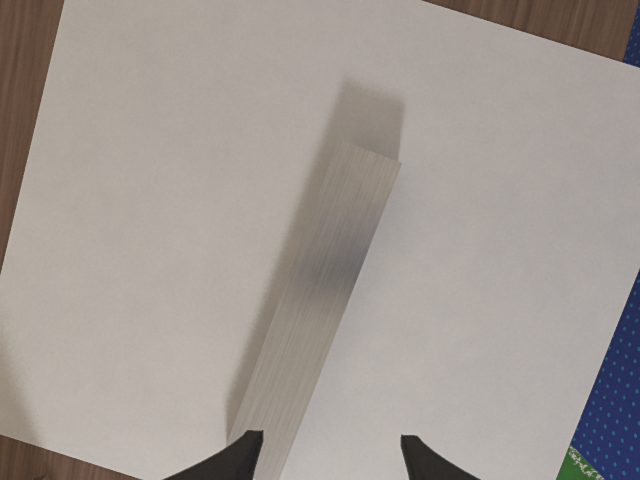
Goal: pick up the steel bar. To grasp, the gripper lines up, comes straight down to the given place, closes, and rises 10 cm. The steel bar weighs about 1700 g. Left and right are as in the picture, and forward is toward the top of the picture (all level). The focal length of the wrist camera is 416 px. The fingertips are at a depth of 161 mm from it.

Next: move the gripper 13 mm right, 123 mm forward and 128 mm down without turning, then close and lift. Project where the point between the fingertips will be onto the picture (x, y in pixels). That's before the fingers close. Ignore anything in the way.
[353, 152]

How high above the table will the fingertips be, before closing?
13 mm

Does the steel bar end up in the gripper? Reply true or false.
false
